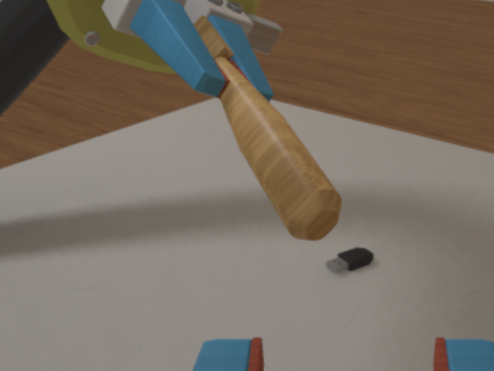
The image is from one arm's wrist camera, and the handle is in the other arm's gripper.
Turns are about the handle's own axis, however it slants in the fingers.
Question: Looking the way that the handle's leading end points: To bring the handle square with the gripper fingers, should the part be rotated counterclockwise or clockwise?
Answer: Clockwise
